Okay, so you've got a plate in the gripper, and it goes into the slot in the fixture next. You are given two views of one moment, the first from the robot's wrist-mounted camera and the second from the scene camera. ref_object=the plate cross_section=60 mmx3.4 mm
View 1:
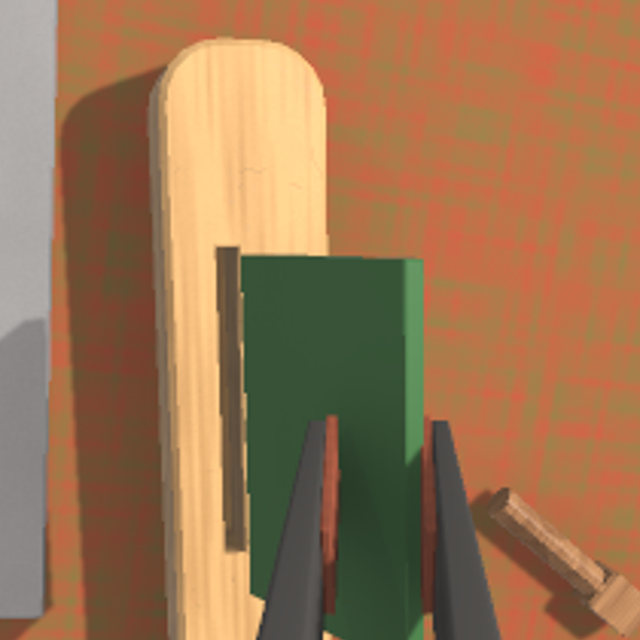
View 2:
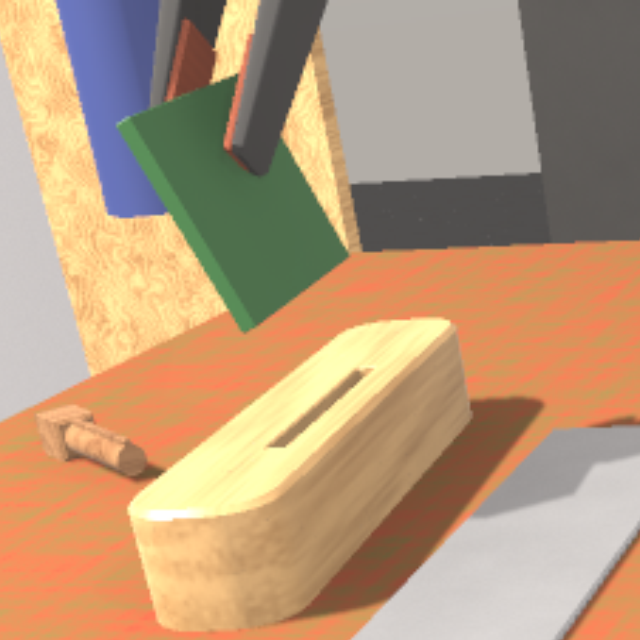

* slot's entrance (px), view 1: (231, 404)
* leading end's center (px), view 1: (253, 427)
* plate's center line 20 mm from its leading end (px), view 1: (318, 445)
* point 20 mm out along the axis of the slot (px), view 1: (248, 423)
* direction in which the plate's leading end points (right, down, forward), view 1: [-0.61, -0.13, 0.78]
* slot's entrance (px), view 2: (323, 404)
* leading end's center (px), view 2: (300, 292)
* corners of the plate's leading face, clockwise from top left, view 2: (243, 334), (338, 262), (350, 256), (256, 327)
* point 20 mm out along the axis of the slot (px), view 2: (305, 313)
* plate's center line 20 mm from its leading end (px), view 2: (248, 205)
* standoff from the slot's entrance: 24.4 mm
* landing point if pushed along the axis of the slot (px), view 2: (323, 404)
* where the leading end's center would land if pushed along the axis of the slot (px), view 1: (231, 403)
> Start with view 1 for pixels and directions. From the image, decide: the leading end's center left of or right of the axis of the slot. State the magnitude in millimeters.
right, 0.1 mm
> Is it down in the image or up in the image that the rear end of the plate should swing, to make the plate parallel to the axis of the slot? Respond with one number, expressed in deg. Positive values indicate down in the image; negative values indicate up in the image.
1
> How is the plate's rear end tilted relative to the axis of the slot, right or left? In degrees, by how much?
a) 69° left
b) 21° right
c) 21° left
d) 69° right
b
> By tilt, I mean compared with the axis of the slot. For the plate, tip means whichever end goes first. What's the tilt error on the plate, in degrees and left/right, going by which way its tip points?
21° left
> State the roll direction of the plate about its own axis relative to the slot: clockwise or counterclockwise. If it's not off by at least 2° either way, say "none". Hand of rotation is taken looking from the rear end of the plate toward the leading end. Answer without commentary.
none
